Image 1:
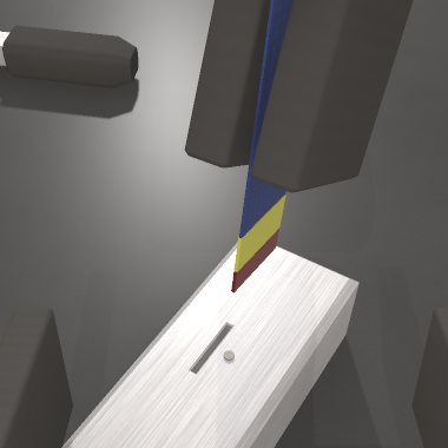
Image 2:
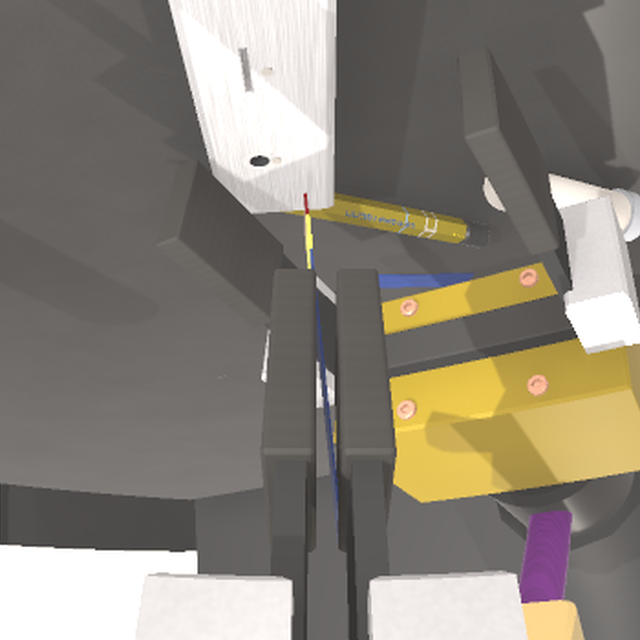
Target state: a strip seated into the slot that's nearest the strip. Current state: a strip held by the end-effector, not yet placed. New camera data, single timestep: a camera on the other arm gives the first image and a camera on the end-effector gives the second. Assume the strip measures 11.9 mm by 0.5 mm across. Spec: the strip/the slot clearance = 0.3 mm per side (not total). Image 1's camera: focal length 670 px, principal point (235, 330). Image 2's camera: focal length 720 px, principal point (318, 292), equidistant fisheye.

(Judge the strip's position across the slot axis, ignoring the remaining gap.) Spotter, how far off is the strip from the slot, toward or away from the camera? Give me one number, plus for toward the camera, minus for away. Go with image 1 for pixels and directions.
+6.4 mm
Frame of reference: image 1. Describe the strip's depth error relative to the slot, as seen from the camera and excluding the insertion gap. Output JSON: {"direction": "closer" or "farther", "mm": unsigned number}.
{"direction": "closer", "mm": 6.4}
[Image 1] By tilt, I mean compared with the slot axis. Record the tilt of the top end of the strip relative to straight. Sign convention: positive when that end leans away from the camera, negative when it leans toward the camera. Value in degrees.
4°
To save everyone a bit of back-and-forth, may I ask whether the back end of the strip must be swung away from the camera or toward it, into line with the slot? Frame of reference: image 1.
Toward
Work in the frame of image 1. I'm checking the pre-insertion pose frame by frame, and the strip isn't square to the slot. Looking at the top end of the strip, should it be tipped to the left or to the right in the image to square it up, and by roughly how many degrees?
To the left, about 4°
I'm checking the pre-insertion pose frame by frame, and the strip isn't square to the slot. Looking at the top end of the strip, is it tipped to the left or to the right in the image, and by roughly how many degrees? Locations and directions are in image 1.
To the right, about 4°
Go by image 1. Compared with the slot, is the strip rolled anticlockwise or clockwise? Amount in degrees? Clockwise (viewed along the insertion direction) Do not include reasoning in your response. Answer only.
clockwise, 1°
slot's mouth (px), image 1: (211, 347)
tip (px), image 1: (254, 268)
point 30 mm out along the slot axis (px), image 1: (211, 230)
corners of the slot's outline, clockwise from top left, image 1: (226, 323), (232, 326), (196, 372), (190, 369)
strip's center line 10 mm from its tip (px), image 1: (263, 215)
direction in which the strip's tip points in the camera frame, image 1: [-0.10, 0.65, 0.75]
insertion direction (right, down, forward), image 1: [-0.02, 0.61, 0.79]
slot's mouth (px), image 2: (246, 72)
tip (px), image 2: (305, 214)
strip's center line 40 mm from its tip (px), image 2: (331, 459)
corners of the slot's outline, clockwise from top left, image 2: (239, 49), (246, 49), (252, 93), (246, 93)
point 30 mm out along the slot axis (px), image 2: (249, 219)
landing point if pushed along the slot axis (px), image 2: (296, 76)
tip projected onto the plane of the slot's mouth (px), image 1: (247, 377)
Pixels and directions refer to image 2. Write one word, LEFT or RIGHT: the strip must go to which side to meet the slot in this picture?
LEFT
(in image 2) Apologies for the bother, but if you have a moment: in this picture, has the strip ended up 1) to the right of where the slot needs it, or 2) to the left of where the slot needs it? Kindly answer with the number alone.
1
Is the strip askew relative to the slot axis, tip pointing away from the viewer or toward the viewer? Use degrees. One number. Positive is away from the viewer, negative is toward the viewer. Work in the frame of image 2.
5
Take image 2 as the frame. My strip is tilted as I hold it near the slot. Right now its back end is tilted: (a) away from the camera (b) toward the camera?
b
